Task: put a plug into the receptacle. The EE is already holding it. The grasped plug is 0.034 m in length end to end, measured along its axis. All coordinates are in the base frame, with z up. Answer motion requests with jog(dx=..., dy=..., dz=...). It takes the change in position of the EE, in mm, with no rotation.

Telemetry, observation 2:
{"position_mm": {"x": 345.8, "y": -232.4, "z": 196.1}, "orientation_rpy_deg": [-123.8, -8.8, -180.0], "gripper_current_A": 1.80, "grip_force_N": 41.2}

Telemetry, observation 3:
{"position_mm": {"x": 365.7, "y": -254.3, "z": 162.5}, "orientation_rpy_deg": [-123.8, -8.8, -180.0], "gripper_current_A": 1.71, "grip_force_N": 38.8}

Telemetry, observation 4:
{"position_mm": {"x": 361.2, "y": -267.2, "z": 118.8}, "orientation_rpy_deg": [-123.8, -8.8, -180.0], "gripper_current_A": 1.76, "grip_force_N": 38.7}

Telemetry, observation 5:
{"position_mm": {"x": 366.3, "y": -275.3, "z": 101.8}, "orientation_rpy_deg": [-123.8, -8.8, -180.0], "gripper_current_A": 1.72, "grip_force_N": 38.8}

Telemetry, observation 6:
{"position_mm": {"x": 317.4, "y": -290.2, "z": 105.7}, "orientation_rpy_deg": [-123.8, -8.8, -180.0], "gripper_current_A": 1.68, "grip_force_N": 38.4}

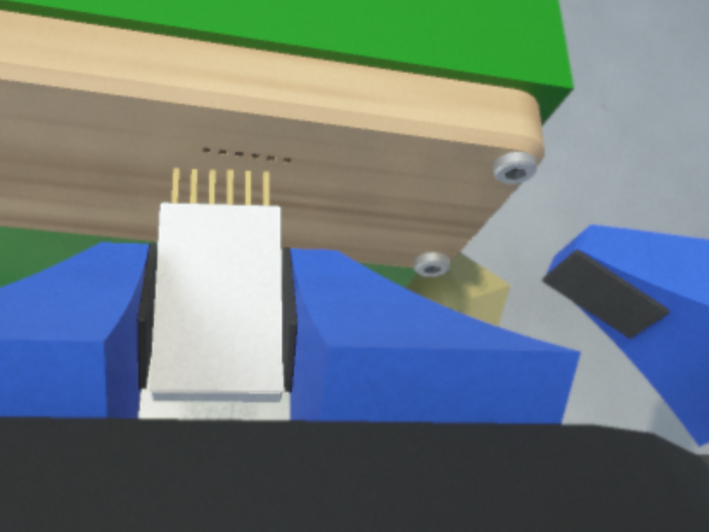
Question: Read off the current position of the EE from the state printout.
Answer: {"x": 317.4, "y": -290.2, "z": 105.7}
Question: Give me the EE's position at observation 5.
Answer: {"x": 366.3, "y": -275.3, "z": 101.8}
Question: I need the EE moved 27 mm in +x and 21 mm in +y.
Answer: jog(dx=27.0, dy=21.0, dz=0.0)
